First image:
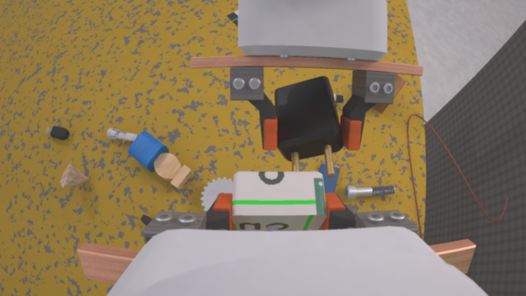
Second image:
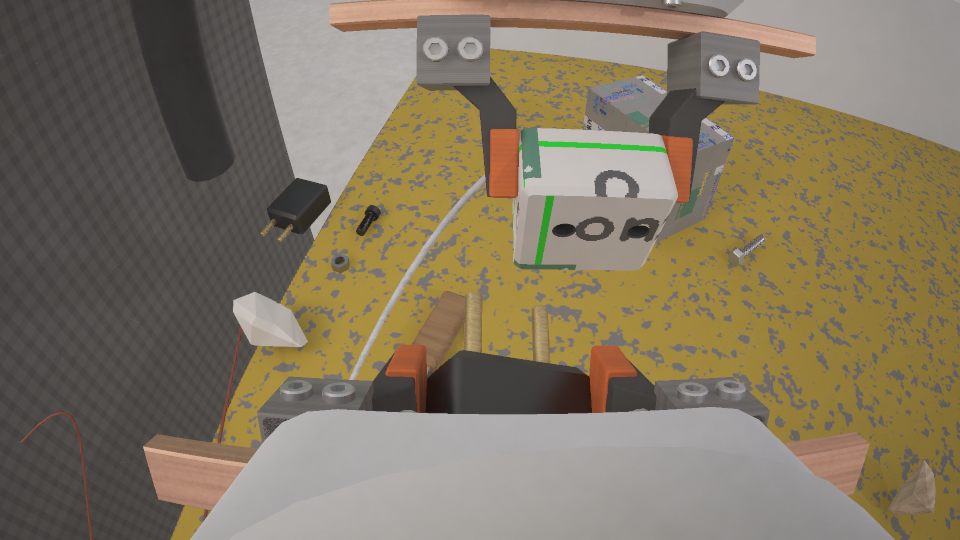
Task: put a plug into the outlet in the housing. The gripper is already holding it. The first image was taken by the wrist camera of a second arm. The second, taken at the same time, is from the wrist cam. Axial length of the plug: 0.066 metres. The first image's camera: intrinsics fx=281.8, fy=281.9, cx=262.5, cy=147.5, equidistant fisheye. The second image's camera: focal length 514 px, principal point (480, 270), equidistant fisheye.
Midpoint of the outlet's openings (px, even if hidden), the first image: (272, 185)
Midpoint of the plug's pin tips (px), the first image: (313, 179)
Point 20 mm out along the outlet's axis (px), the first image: (271, 148)
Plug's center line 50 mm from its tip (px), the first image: (306, 107)
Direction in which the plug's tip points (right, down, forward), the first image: [0.00, 0.84, -0.54]
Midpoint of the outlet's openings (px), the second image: (601, 231)
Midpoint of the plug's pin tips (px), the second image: (507, 301)
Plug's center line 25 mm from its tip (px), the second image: (508, 394)
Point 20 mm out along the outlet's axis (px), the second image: (611, 304)
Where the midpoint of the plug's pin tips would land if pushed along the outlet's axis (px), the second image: (506, 264)
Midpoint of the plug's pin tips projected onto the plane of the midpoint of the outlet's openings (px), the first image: (315, 198)

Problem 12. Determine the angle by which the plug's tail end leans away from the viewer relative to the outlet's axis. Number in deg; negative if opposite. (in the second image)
0

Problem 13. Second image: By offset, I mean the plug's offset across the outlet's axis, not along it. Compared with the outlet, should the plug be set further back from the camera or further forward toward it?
Further forward

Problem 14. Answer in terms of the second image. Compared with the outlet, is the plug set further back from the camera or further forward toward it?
Further back

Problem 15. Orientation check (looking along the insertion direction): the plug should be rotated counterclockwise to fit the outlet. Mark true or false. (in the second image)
True

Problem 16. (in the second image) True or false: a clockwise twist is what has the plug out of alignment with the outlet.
True

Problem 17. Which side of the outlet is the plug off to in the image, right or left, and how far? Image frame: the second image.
Left, 25.1 mm

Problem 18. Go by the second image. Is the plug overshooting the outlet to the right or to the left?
left

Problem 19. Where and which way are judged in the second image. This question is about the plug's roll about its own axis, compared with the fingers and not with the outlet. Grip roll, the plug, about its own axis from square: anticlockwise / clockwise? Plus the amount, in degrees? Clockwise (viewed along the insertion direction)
Clockwise, 23°

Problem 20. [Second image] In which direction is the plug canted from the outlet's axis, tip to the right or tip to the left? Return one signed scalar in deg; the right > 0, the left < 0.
0

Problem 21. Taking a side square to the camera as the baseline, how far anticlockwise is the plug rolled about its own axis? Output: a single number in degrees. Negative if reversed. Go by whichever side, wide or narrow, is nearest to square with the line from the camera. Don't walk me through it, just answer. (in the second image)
-26

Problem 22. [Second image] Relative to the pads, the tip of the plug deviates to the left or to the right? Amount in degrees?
0°

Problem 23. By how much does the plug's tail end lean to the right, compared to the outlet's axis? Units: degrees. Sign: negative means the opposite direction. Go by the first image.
0

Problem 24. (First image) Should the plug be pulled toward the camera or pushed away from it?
pulled

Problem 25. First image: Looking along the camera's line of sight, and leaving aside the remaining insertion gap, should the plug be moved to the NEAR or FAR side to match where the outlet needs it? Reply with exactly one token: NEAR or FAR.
NEAR
